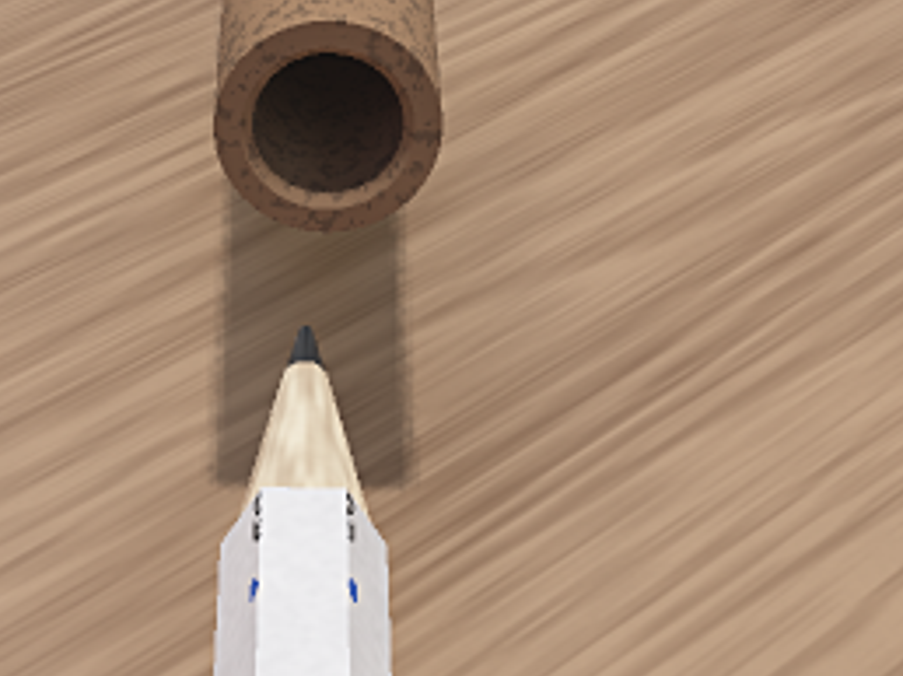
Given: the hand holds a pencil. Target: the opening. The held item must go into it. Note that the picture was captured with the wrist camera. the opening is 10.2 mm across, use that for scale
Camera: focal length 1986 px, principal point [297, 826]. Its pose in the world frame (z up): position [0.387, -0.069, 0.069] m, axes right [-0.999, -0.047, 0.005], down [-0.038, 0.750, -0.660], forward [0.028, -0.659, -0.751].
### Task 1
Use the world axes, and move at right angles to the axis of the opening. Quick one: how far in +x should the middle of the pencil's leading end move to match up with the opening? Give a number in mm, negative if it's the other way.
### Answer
-1.4
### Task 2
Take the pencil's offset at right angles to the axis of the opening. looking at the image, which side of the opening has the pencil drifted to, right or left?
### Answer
left
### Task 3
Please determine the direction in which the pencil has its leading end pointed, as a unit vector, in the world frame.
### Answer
[0.04, -1.00, 0.00]
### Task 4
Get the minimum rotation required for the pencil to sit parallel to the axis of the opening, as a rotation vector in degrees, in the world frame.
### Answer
[0, 0, 0]
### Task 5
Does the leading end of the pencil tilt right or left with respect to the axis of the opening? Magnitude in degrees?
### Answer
0.0°
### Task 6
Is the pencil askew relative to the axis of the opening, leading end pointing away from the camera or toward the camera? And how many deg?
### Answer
0.0°
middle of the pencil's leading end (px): [305, 332]
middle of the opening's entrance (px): [327, 130]
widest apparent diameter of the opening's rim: 152 px
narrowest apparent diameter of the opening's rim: 140 px
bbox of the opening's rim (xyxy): [252, 59, 403, 198]
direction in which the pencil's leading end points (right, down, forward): [0.01, -0.75, 0.66]
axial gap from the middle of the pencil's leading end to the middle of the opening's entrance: 22.7 mm
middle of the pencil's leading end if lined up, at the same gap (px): [328, 330]
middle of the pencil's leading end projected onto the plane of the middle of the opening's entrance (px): [307, 132]
